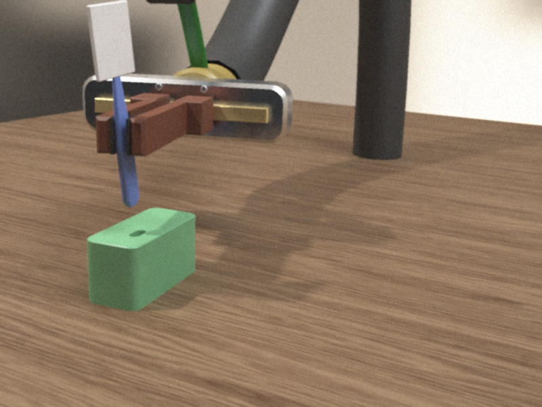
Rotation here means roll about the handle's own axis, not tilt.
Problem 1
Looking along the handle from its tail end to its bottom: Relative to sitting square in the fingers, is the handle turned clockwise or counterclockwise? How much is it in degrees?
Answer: 18° clockwise

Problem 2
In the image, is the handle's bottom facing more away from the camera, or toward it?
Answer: Away
